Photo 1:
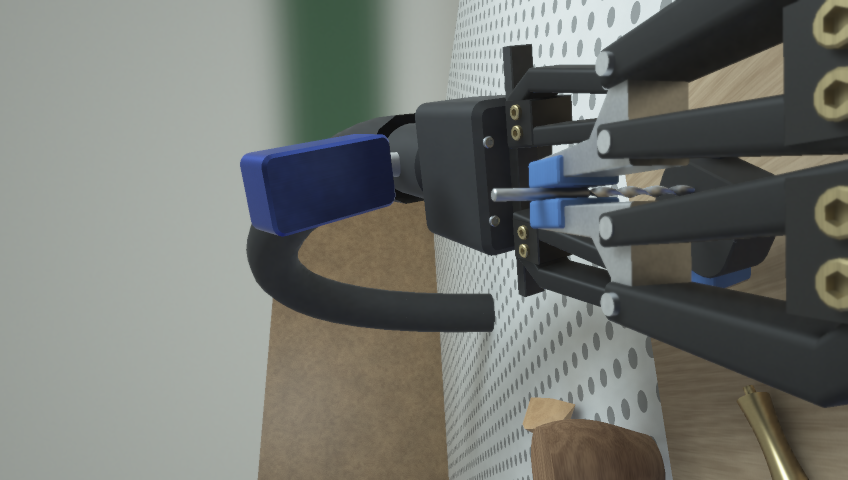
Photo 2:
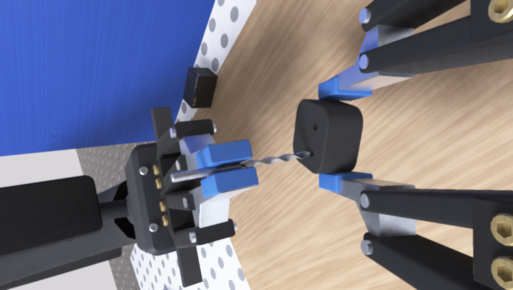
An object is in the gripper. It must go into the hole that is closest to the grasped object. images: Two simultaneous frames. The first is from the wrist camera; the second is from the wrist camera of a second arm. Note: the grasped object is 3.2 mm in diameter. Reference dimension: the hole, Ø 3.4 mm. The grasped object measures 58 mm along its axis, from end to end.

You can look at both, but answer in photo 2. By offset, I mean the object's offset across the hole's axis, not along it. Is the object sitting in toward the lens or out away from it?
out

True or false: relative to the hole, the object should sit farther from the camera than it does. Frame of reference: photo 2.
False

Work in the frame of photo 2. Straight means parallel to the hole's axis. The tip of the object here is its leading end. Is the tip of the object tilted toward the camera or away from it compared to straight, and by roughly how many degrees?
Away from the camera, 9°

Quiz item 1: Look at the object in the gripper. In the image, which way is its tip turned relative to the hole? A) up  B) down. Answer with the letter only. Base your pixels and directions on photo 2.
A

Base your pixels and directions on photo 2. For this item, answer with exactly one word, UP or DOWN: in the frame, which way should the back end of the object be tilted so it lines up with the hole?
UP
